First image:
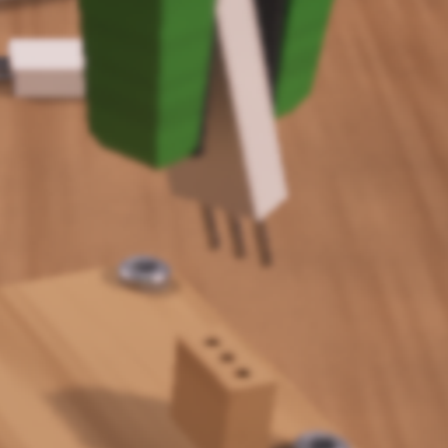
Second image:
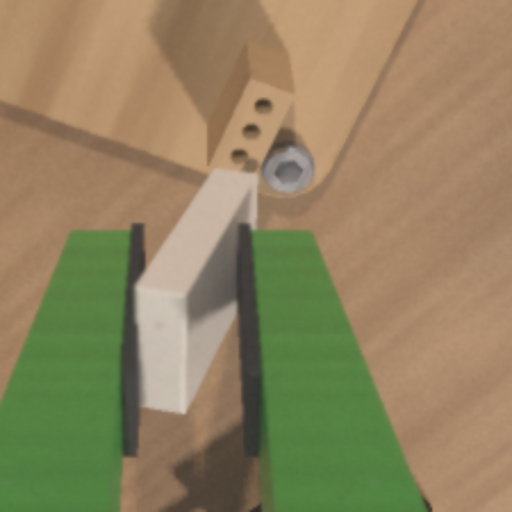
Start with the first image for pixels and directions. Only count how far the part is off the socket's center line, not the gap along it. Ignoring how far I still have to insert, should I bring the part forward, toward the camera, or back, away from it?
I should bring it back.

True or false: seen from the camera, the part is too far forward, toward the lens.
True

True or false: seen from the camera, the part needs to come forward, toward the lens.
False

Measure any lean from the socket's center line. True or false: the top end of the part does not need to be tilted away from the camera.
False

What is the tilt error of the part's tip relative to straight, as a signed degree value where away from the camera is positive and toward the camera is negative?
+9°

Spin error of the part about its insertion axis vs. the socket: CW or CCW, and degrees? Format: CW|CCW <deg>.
CCW 22

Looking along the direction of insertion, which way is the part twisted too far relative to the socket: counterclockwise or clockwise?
counterclockwise

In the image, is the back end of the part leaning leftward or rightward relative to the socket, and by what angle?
Leftward, 15°
